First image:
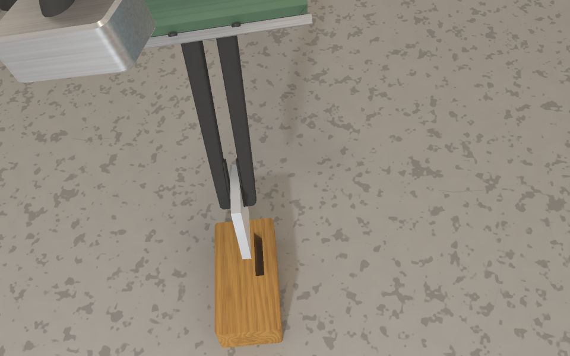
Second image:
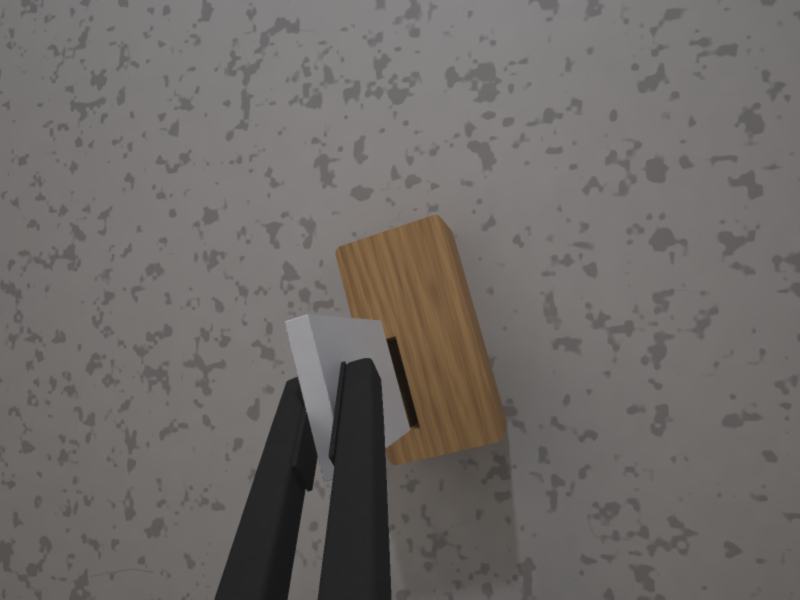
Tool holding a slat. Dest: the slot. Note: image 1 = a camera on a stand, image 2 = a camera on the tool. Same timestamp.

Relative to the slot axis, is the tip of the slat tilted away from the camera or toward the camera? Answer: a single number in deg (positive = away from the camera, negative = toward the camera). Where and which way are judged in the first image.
0
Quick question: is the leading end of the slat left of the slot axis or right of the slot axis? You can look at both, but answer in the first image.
left
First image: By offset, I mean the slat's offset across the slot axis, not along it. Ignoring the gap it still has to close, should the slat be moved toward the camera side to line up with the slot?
No
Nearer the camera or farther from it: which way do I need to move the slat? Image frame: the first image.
Farther from it.
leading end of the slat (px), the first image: (245, 235)
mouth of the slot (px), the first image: (258, 253)
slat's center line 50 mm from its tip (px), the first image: (236, 194)
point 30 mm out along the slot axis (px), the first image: (254, 232)
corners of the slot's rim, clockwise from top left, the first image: (253, 232), (261, 231), (264, 275), (255, 276)
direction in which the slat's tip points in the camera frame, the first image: [0.06, 0.58, 0.82]
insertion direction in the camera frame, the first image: [0.06, 0.58, 0.82]
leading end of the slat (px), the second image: (387, 376)
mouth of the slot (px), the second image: (400, 383)
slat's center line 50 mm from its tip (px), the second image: (326, 394)
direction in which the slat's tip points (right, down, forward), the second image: [0.25, 0.06, 0.97]
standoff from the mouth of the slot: 34 mm
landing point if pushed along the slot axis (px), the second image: (411, 369)
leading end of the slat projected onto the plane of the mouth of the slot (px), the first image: (251, 258)
